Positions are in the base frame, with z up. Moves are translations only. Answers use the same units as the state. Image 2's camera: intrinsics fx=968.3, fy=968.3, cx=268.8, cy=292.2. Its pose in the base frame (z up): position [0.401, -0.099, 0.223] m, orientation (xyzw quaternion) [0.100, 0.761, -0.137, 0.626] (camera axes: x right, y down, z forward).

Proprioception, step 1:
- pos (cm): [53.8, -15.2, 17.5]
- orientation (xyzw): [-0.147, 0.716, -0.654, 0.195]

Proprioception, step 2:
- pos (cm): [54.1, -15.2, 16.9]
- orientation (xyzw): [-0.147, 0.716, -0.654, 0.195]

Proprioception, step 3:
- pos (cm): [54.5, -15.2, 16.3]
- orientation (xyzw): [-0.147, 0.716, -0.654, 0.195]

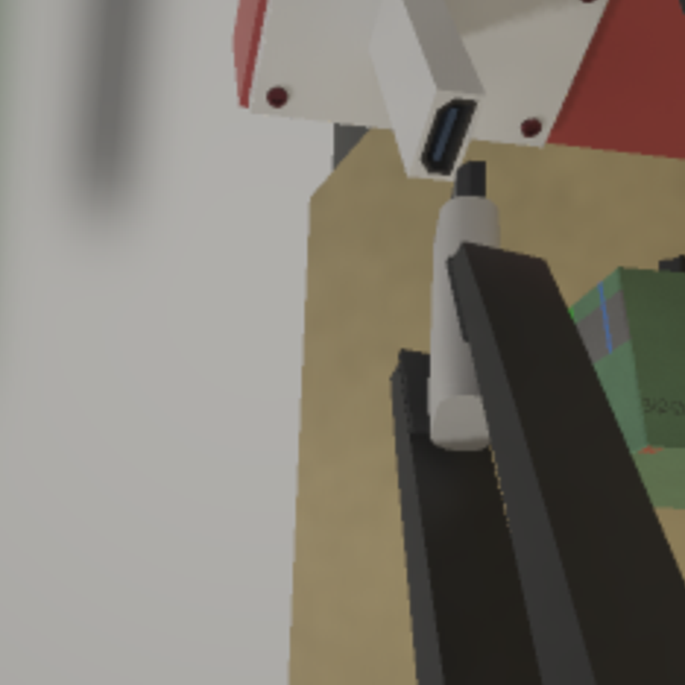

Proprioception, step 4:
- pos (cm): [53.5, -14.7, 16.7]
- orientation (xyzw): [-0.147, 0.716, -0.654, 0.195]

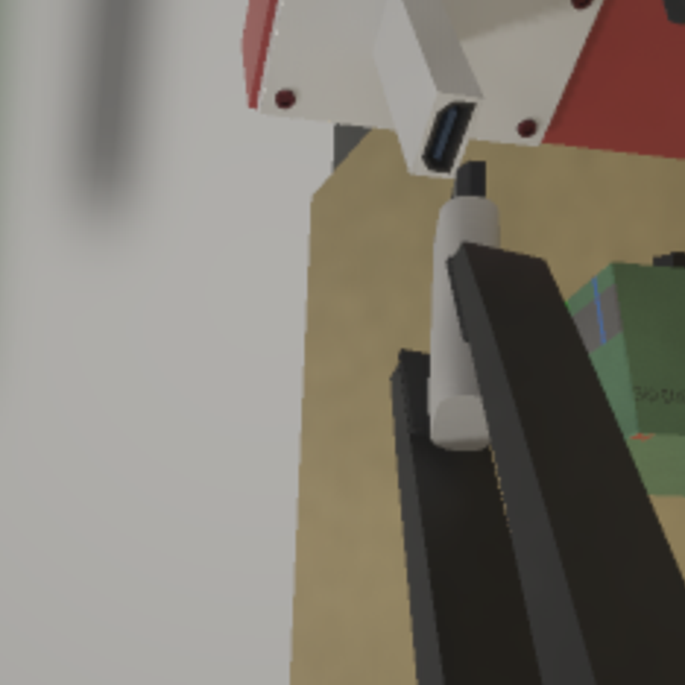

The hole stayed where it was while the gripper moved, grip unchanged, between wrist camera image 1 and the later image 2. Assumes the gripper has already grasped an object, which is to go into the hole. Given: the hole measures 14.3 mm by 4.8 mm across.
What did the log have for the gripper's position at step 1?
[53.8, -15.2, 17.5]
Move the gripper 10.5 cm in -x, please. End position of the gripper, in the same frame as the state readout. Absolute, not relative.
[43.0, -14.7, 16.7]
